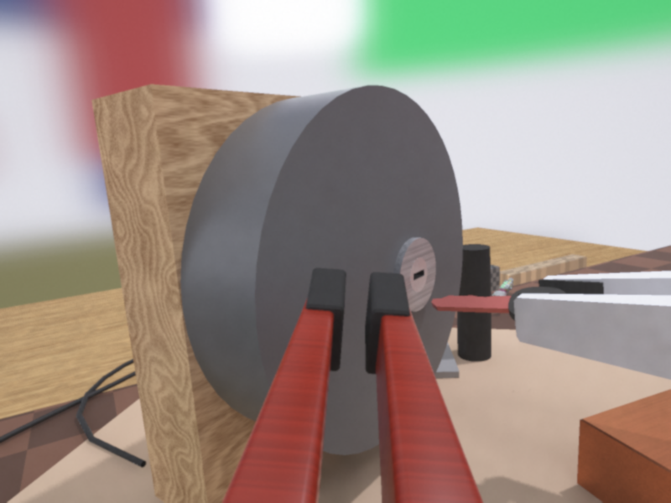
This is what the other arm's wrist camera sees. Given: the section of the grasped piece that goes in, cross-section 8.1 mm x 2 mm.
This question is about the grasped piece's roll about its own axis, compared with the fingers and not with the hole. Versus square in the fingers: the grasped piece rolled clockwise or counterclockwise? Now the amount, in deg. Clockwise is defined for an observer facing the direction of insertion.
Counterclockwise, 18°

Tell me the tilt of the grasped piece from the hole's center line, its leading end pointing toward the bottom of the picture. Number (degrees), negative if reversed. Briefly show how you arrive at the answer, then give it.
Leading end at (432, 302)
30 mm back along its center line: (511, 304)
If it were straight, that would be at (508, 314)
The difference has a component of 10.1 px toward the top of the picture
At about 2.77 px/mm, that's 10.1 / 2.77 = 3.6 mm
Its back end leans asin(3.6 / 30) = 7° that way, so its leading end points toward the bottom of the picture
Answer: 7

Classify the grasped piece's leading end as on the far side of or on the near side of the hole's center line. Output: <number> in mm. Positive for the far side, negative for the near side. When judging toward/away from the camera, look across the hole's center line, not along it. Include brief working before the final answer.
Leading end at (432, 302), hole at (418, 274)
Gap along the axis ≈ 6.1 mm
Pushed straight in, it lands at (419, 300)
Its miss has a component of 3.4 px to the far side
Scale that way ≈ 1.17 px/mm
Offset = 3.4 / 1.17 = 2.9 mm
Answer: 2.9

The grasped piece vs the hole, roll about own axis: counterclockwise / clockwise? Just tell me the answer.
Counterclockwise

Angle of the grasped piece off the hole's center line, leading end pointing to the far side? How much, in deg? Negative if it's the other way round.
-5

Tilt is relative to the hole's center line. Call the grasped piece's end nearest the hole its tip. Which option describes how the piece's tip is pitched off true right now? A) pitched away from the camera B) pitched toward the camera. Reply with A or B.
B

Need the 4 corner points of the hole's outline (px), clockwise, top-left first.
(413, 273), (424, 268), (424, 275), (413, 280)

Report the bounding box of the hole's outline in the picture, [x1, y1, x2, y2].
[413, 268, 424, 280]

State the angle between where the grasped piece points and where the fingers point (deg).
10°

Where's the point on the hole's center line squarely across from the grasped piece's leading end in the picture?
(432, 276)
